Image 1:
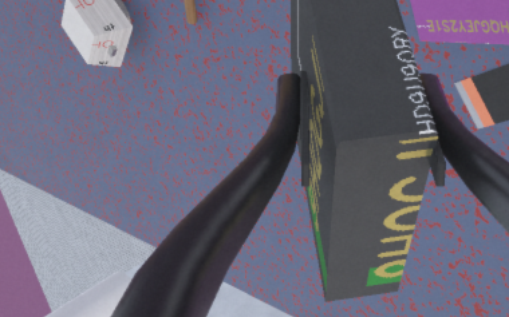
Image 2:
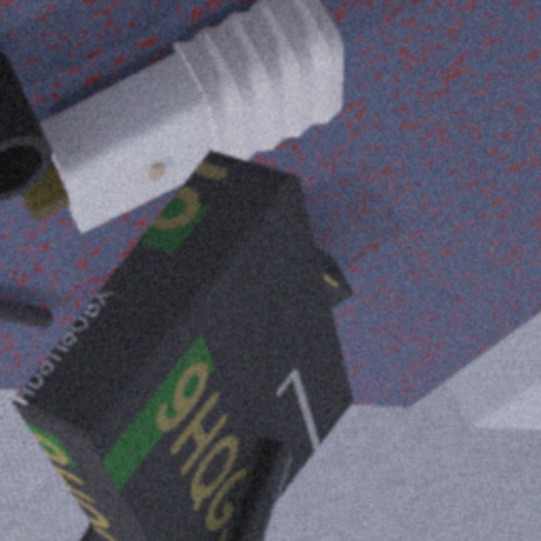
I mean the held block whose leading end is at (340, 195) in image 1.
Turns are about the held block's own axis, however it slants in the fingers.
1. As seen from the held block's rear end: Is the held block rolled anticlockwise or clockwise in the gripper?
anticlockwise

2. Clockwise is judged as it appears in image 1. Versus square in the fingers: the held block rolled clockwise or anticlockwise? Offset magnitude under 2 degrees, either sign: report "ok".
anticlockwise

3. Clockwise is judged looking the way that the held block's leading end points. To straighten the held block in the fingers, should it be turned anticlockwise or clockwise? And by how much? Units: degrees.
clockwise, 9 degrees
